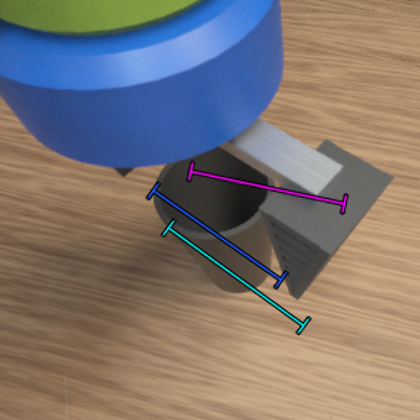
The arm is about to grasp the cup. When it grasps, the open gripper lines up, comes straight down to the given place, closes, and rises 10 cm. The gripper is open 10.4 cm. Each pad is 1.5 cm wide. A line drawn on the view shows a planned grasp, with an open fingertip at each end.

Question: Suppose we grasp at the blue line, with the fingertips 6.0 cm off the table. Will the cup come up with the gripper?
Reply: Yes
